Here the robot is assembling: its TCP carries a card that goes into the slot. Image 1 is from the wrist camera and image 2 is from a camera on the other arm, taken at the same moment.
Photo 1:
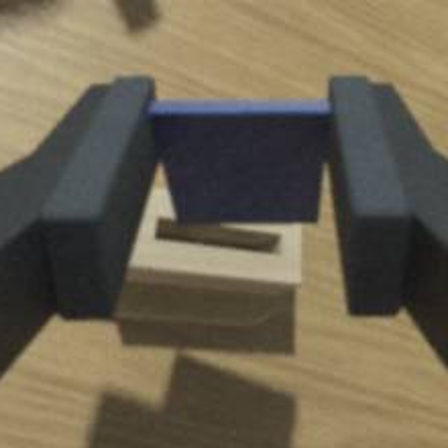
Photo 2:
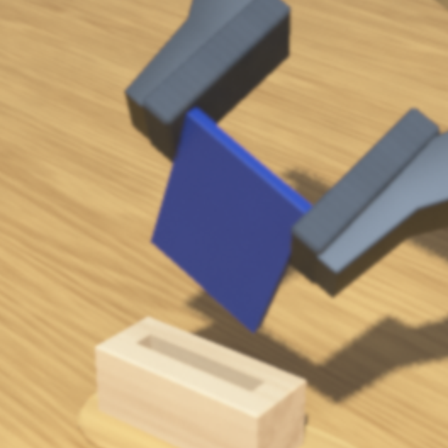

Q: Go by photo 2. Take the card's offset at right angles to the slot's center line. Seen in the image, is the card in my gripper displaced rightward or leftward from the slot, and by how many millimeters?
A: Rightward, 1 mm

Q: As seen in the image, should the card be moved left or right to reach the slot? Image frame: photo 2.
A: Left

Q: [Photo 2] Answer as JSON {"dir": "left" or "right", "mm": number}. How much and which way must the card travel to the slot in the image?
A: {"dir": "left", "mm": 1}

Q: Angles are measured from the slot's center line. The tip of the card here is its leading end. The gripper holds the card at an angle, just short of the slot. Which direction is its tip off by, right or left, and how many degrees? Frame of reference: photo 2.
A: Left, 12.0 degrees

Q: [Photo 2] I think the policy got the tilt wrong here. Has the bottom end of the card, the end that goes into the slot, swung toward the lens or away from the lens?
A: away
